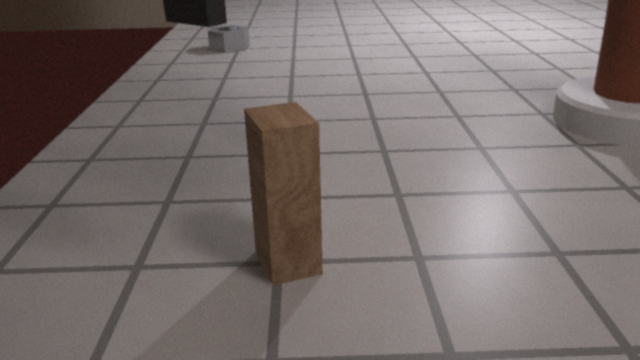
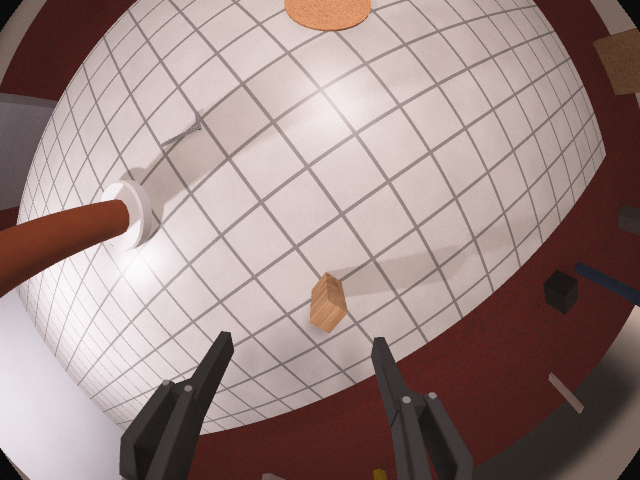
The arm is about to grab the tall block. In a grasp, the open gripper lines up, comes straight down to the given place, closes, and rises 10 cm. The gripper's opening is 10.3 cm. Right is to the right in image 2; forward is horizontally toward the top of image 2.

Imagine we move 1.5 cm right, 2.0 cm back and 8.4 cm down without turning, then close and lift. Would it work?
No

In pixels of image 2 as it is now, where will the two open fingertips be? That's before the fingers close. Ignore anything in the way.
(273, 310) and (369, 311)

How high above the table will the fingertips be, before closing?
2.0 cm
